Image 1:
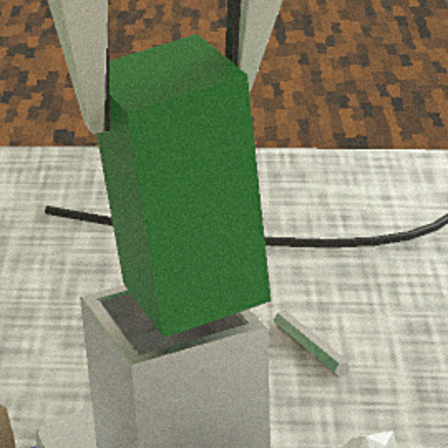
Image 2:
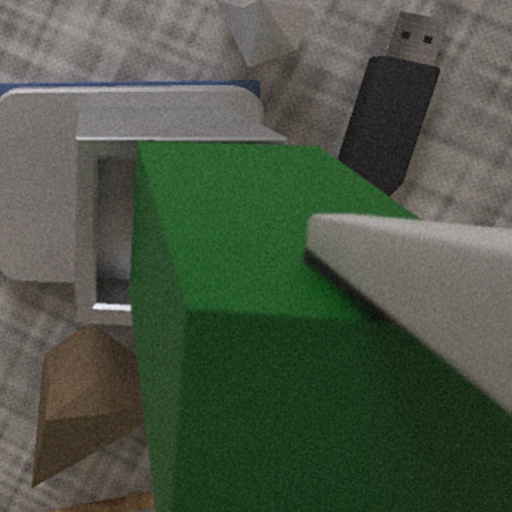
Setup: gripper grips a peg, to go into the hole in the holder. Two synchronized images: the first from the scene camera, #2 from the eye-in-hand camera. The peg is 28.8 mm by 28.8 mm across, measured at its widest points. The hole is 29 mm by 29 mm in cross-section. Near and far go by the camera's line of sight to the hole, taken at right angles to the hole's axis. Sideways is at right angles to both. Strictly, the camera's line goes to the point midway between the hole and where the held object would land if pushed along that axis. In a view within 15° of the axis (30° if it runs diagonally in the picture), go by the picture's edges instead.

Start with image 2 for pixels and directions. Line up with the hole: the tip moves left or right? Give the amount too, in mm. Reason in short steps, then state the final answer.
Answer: Tip at [218, 224], hole at [175, 236]
Gap along the axis ≈ 7.5 mm
Pushed straight in, it lands at [210, 212]
Its miss has a component of 41.8 px right
Scale that way ≈ 5.54 px/mm
Offset = 41.8 / 5.54 = 7.5 mm
Answer: 7.5 mm left
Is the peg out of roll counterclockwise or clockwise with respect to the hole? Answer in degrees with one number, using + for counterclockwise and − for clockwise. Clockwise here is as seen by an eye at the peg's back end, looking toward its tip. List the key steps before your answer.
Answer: Across its tip, its midline runs from [132, 220] to [307, 228]
Matched to the hole, that would run from [132, 221] to [307, 226]
So it's rolled about 1° clockwise
Answer: -1
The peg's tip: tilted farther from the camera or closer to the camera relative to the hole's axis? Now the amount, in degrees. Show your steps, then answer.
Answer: Tip at [218, 224]
50 mm back along its center line: [311, 399]
If it were straight, that would be at [316, 364]
The difference has a component of 31.3 px farther from the camera
At about 9.66 px/mm, that's 31.3 / 9.66 = 3.2 mm
Its back end leans asin(3.2 / 50) = 4° that way, so its tip points closer to the camera
Answer: 4° closer
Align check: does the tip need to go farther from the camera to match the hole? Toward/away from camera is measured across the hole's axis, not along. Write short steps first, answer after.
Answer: Image 2: tip at [218, 224], hole at [175, 236]
Image 1: tip at [195, 292], hole at [170, 310]
Let g be the gap along the axis, d the offset away from image 2's camera, and s the offset to the right in image 2
s ≈ 7.5 mm
In image 2 it looks 0.7 mm out along the axis: 0.31 g + 0.95 d - 0.09 s = 0.7
In image 1 it looks 4.2 mm out along the axis: 0.85 g - 0.41 d - 0.34 s = 4.2
Solving: g = 7.5 mm, d = -1.0 mm
Answer: Yes
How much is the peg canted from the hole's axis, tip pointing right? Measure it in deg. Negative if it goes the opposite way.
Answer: 2
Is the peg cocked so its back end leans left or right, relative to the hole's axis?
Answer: Left
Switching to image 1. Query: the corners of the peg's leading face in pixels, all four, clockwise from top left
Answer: [123, 283], [224, 250], [271, 301], [163, 338]
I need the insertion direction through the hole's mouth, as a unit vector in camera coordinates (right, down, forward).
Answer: [0.11, 0.81, 0.57]
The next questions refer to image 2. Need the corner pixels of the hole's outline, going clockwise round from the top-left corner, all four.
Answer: [97, 159], [262, 160], [253, 312], [96, 305]
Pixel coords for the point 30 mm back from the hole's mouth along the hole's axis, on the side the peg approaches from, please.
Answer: [202, 298]
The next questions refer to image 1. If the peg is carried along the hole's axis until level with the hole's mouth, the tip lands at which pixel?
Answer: [196, 317]
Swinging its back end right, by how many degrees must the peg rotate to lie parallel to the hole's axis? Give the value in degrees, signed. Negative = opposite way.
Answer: 4
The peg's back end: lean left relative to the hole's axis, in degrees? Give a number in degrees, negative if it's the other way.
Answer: 4
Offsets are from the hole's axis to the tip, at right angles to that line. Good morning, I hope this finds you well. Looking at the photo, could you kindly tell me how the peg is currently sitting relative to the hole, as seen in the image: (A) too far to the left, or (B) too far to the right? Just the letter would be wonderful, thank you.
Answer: B
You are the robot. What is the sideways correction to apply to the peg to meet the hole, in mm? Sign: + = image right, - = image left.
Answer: -6.5 mm
